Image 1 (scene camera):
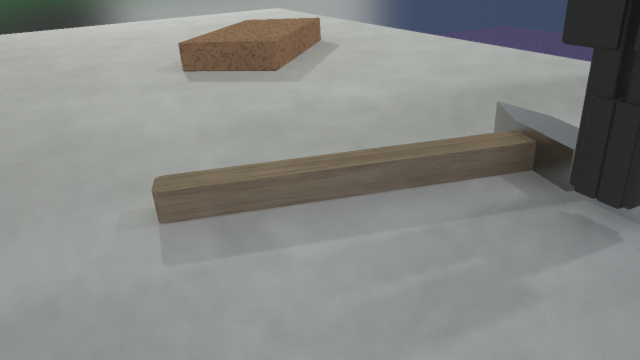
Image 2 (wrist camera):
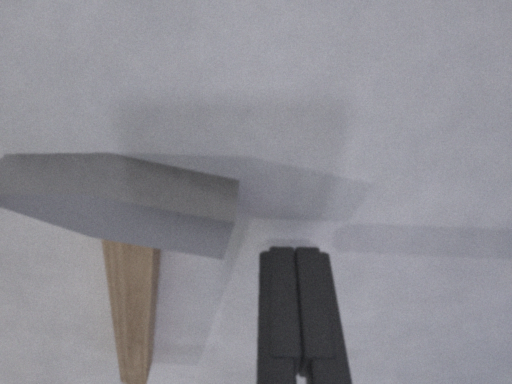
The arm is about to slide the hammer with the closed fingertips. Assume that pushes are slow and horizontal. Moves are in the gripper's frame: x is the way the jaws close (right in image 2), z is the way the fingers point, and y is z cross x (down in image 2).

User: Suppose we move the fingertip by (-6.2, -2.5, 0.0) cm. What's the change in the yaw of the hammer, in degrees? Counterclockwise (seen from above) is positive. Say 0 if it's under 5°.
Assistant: 25

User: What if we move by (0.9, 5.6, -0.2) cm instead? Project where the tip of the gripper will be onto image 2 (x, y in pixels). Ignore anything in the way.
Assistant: (302, 329)

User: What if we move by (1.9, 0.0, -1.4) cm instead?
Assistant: (347, 293)

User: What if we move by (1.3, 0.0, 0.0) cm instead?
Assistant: (324, 260)

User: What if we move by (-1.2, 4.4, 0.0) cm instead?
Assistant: (261, 312)
